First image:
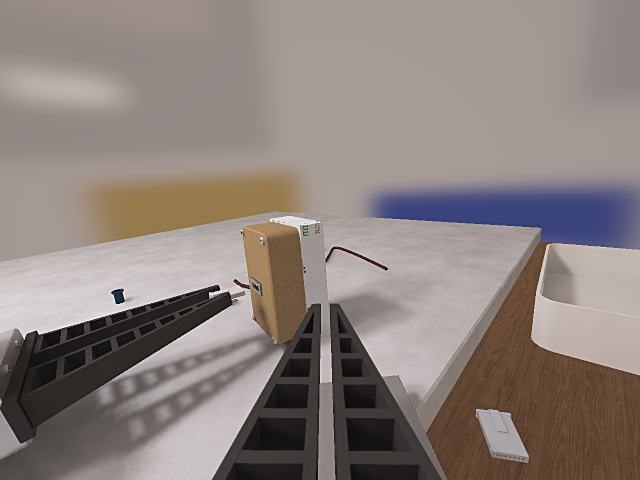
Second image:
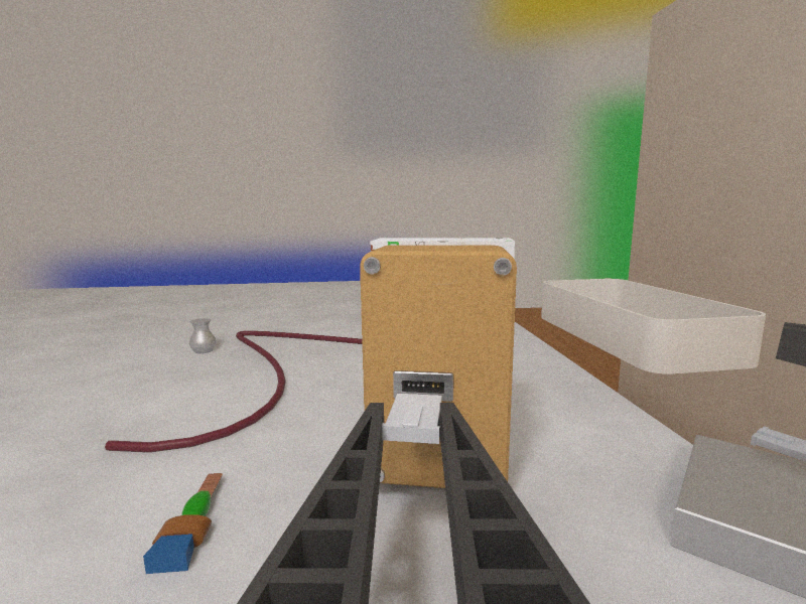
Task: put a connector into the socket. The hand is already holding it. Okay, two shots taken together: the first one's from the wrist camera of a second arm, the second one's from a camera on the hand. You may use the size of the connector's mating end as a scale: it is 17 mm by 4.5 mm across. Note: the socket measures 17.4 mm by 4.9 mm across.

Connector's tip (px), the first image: (242, 290)
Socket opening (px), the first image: (255, 286)
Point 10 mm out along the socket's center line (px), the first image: (245, 289)
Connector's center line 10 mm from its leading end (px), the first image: (231, 293)
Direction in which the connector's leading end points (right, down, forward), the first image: [0.84, -0.18, 0.52]
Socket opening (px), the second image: (422, 386)
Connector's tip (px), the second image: (419, 399)
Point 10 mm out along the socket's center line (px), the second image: (420, 396)
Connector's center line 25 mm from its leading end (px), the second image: (411, 431)
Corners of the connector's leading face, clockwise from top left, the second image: (397, 393), (442, 395), (441, 406), (397, 404)
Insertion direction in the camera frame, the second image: [0.14, -0.20, 0.97]
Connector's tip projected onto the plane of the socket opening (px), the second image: (422, 386)
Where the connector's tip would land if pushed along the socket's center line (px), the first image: (255, 286)
